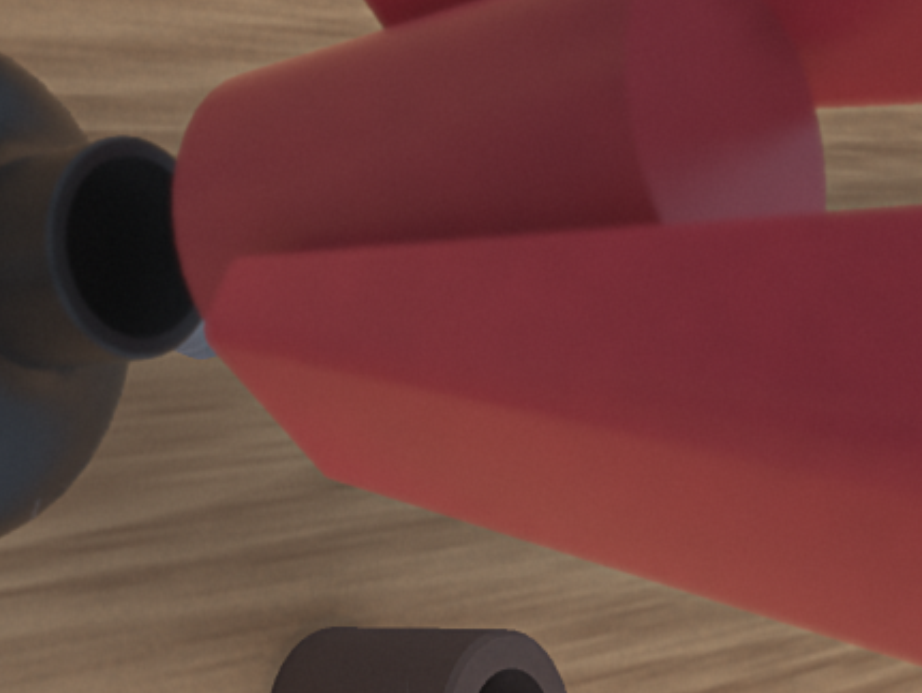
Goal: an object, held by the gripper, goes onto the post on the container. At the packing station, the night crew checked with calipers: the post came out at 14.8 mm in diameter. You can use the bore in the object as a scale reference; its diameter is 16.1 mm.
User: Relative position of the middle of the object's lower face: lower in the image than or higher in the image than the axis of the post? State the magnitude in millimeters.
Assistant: 0.8 mm lower
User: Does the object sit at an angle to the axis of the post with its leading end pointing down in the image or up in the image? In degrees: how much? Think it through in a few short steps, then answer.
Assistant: Leading end at (284, 232)
30 mm back along its center line: (705, 132)
If it were straight, that would be at (685, 161)
The difference has a component of 25.8 px up in the image
At about 18.88 px/mm, that's 25.8 / 18.88 = 1.4 mm
Its tail end leans asin(1.4 / 30) = 3° that way, so its leading end points down in the image
Answer: 3° down
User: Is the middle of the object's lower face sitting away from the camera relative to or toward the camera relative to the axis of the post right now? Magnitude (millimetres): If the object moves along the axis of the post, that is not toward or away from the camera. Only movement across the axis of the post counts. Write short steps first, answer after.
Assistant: Leading end at (284, 232), post at (137, 246)
Gap along the axis ≈ 10.7 mm
Pushed straight on, it lands at (171, 252)
Its miss has a component of 32.1 px away from the camera
Scale that way ≈ 11.35 px/mm
Offset = 32.1 / 11.35 = 2.8 mm
Answer: 2.8 mm away
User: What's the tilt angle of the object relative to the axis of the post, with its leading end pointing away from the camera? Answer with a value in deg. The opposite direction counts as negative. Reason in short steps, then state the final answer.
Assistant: If it were straight, the object would be seen about 45° from end-on
It's seen about 50° from end-on
Its tail end leans 50 - 45 = 5° away from the camera, so its leading end points toward the camera
Answer: -5
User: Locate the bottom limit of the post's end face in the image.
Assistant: (157, 357)
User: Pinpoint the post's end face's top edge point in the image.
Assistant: (117, 135)
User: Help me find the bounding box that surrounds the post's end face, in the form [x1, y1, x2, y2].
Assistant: [48, 135, 220, 358]
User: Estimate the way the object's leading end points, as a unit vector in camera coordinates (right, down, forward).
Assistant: [-0.74, 0.19, 0.64]
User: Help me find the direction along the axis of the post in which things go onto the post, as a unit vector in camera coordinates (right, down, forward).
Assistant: [-0.69, 0.14, 0.71]
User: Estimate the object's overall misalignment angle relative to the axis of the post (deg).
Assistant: 6
